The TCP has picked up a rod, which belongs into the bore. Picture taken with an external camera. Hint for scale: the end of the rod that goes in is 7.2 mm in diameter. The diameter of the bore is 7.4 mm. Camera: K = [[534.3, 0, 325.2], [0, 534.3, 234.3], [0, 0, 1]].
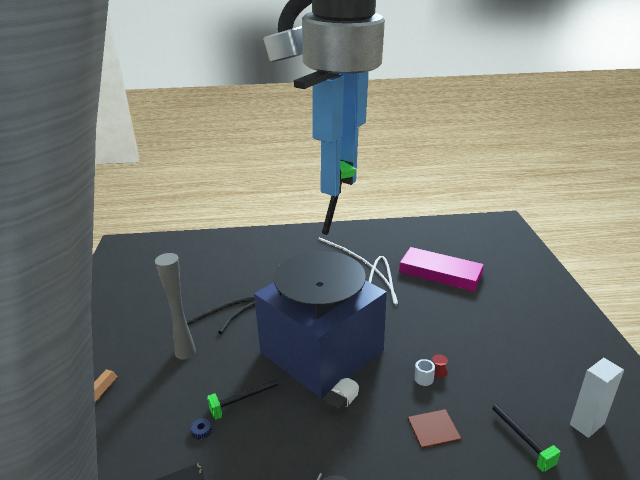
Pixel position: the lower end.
(325, 233)
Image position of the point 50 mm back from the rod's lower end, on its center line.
(336, 190)
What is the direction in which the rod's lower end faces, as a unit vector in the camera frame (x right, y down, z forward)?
[-0.23, 0.85, 0.48]
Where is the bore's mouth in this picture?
(319, 284)
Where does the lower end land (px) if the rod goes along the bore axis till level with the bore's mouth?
(326, 284)
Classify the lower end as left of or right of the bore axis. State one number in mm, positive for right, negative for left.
7.0
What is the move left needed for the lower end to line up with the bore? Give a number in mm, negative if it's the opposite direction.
7.0
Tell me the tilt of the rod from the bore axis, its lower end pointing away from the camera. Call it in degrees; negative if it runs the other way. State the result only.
-1
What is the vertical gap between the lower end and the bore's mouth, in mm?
65.0 mm
